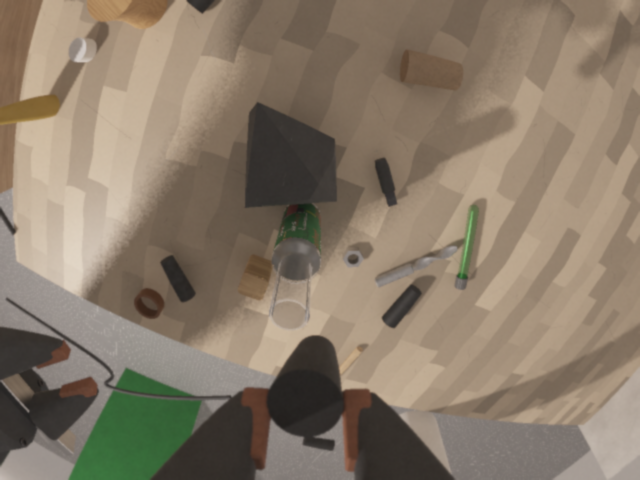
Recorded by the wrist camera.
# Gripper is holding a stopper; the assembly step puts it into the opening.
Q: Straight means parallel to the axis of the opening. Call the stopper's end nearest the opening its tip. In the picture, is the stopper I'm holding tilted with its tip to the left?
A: No

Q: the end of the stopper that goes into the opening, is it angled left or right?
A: right

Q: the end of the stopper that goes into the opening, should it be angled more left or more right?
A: left

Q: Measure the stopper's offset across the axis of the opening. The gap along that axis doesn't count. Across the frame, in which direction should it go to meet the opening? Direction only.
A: left

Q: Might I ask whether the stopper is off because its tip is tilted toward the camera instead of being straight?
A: No

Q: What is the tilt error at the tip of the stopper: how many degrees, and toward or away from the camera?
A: 29° away from the camera

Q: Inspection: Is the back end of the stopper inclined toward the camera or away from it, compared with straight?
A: The back end is inclined 29° toward the camera.

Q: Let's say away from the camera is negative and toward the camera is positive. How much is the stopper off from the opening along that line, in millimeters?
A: +17.2 mm
